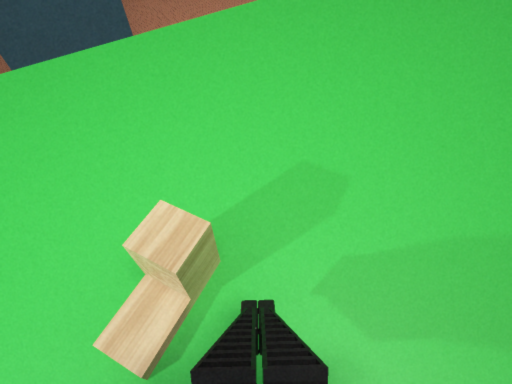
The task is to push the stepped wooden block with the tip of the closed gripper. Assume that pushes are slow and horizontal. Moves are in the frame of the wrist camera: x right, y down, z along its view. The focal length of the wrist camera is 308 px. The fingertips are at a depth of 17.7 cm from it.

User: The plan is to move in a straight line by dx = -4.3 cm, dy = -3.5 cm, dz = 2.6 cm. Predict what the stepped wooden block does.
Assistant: It slides, and turns counterclockwise by about 15° (seen from above).

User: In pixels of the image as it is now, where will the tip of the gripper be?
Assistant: [192, 244]

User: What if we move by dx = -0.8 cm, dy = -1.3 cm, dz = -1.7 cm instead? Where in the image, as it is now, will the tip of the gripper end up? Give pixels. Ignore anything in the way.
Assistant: [242, 300]

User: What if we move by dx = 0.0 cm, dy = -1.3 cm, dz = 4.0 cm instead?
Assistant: [257, 272]

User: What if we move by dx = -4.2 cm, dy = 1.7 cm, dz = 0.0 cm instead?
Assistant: [184, 341]

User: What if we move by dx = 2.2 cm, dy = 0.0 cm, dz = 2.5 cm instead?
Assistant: [290, 297]

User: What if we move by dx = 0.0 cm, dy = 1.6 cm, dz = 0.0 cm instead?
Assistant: [258, 340]

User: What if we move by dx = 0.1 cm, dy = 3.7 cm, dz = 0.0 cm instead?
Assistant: [260, 377]
